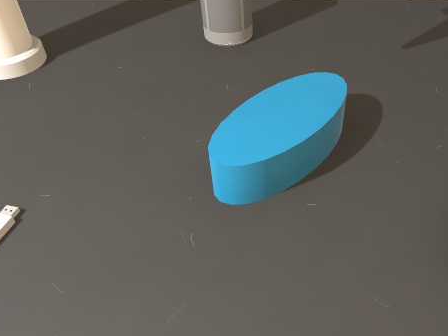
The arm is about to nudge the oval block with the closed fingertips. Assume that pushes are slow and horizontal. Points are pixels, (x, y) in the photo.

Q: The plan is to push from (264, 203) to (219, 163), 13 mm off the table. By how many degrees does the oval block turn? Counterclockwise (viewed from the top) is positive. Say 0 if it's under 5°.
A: -27
